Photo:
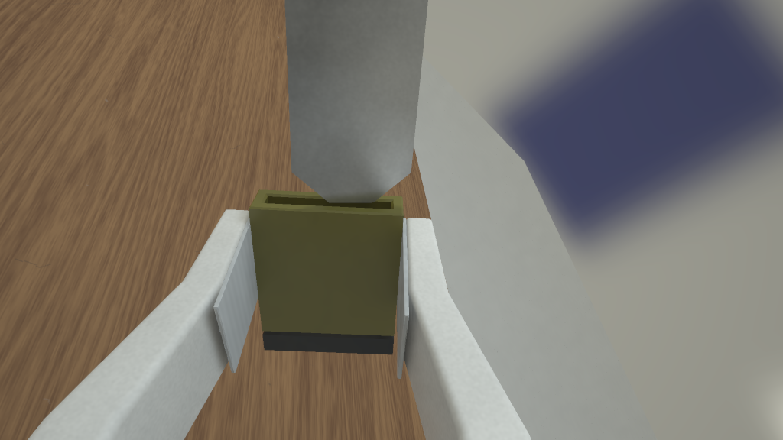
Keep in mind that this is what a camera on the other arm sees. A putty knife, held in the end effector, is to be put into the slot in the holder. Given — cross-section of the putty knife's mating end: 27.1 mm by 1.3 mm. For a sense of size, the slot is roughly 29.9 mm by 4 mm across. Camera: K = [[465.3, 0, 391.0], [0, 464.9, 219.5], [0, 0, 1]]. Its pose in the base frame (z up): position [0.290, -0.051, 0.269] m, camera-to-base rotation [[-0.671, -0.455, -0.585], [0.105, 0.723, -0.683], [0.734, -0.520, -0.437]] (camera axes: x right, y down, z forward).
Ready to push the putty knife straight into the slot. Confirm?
No. Turn the putty knife 8° clockwise, as seen from its rear end. Move the putty knife 5.3 mm left. Then guide it straight in.
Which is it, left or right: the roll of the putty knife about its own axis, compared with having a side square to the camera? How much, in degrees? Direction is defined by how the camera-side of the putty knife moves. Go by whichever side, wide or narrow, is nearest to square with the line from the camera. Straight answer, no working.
5° right
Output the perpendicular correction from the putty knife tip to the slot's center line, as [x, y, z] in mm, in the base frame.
[3.7, -0.9, -3.8]
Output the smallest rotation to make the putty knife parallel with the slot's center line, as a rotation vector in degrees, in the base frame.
[0, 1, 0]
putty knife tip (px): (351, 202)
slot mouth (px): (328, 201)
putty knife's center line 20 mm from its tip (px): (353, 120)
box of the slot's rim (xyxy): [263, 194, 391, 208]
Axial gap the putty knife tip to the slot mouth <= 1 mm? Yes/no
yes
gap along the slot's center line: 0.2 mm
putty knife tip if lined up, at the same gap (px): (328, 200)
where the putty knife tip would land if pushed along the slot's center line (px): (351, 202)
